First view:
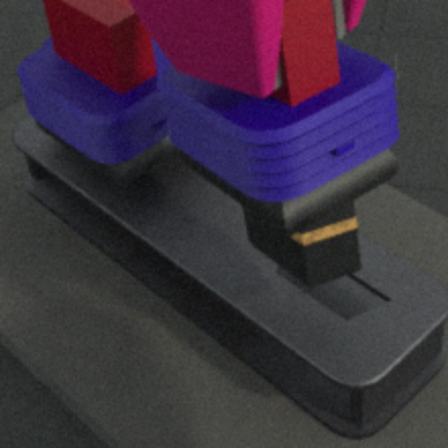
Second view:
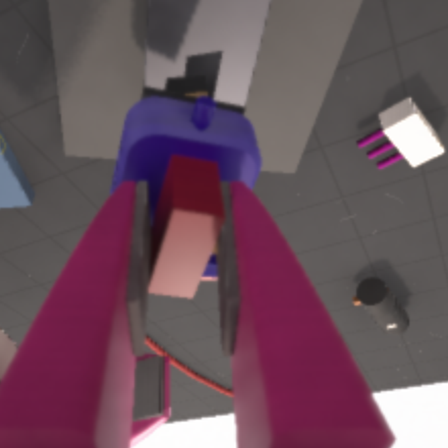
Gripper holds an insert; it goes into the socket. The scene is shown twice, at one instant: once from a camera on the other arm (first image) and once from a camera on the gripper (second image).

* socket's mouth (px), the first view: (327,281)
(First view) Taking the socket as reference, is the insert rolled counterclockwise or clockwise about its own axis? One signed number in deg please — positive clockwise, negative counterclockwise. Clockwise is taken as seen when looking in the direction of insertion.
8.4
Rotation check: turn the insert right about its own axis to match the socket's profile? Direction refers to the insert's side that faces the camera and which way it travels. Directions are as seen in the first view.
yes
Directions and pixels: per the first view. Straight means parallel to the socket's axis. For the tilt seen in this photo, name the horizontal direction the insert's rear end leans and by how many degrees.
Left, 5.1°
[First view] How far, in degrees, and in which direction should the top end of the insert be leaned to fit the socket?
5.1° to the right
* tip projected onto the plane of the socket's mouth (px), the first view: (301,299)
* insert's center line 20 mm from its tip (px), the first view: (285,165)
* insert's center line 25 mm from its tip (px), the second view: (179,163)
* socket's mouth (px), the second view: (199,84)
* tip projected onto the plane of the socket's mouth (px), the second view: (177,81)
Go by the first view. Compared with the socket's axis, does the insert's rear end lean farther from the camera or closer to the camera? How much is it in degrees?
7.6 degrees farther
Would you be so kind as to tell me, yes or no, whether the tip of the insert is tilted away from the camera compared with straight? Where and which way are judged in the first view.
No
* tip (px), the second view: (176,109)
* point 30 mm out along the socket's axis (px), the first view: (325,168)
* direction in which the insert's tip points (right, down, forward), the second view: [-0.04, -0.66, 0.75]
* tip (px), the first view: (299,254)
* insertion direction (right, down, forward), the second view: [0.01, -0.77, 0.64]
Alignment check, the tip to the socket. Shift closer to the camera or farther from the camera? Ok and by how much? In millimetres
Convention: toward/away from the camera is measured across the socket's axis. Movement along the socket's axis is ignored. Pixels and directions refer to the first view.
4 mm farther
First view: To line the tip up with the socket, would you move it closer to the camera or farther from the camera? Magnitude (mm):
4 mm farther
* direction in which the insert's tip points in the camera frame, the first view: [0.16, 0.83, 0.54]
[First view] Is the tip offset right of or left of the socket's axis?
left
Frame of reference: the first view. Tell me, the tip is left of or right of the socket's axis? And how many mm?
5 mm left
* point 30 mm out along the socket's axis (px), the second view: (200,156)
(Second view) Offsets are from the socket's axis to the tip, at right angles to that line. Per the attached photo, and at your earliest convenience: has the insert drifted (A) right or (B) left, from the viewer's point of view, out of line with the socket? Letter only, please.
B
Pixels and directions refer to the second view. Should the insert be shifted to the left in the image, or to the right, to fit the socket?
It should be shifted to the right.
